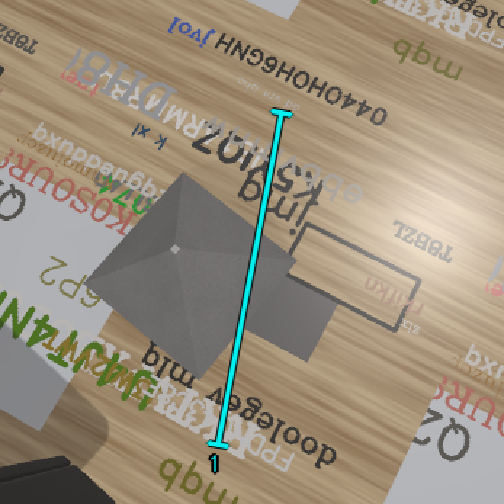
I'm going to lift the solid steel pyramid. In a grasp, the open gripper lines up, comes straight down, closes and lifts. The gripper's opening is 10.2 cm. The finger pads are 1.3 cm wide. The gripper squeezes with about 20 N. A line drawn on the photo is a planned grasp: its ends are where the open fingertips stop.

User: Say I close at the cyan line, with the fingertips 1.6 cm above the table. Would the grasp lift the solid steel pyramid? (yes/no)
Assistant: no
